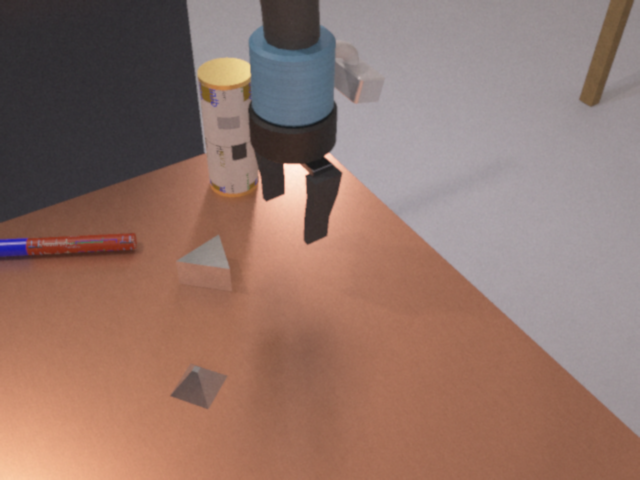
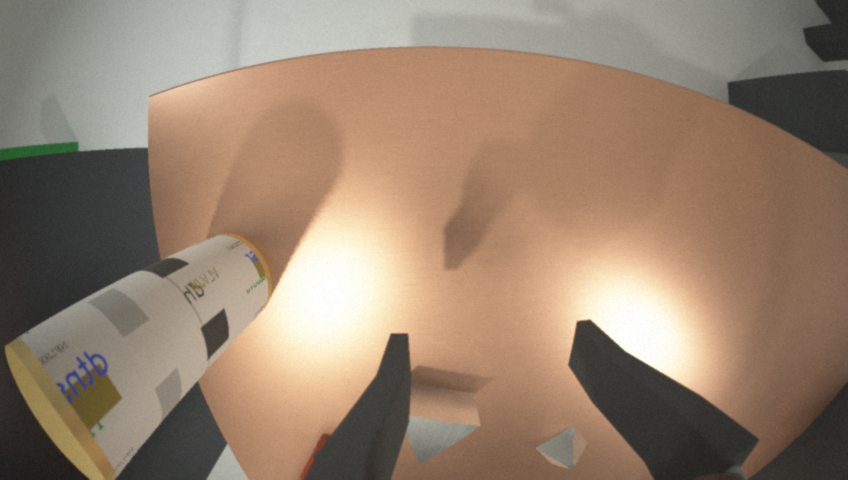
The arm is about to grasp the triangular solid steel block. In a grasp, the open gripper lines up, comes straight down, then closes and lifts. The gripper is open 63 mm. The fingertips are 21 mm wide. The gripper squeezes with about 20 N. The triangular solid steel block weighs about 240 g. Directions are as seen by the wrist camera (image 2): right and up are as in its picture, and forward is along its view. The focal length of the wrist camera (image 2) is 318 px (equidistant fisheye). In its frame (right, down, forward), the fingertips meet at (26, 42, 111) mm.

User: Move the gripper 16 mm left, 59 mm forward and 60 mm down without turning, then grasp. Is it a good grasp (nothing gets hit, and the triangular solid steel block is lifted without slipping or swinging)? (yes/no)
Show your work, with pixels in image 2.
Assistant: Open fingertips: (389, 413) and (494, 408)
Their height above the table: 14 mm
Way in: clear.
The fingers overlap it by 15 mm from their tips.
Width at the pads: 43 mm
Once gripped, the pads press on it about 5° from head-on.
Weight: about 240 g
Center of mass: (432, 419), 7 mm horizontally from the middle of where it's gripped
The pads can hold that.
Answer: yes

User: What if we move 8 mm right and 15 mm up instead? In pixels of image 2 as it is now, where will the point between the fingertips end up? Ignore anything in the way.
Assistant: (517, 314)

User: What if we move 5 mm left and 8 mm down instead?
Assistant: (482, 372)
